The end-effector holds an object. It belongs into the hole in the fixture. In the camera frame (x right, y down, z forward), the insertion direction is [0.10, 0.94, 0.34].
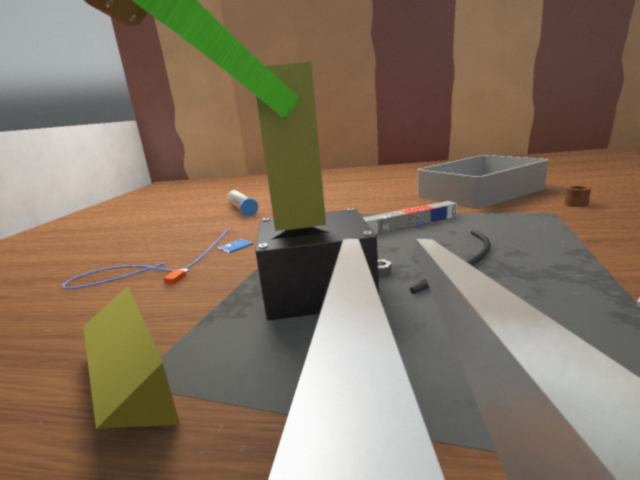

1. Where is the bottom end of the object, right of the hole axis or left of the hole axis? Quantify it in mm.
Right, 0.8 mm

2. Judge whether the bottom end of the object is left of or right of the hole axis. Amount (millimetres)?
Right, 0.8 mm

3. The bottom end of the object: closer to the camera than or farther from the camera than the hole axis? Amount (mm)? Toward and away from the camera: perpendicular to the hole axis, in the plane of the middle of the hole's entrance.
Can't tell exactly from this view: probably between 6.0 mm closer and 5.0 mm farther. A closer look or another angle would help.

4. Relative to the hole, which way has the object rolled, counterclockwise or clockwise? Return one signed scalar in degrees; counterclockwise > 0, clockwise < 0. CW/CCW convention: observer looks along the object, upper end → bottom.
-0.3
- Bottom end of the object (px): [300, 223]
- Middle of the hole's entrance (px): [299, 230]
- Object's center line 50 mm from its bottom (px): [291, 154]
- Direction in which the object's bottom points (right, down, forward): [0.10, 0.94, 0.34]
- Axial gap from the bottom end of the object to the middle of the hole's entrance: 5.3 mm
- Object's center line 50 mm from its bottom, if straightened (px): [291, 154]
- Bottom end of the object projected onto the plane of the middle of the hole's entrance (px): [300, 230]
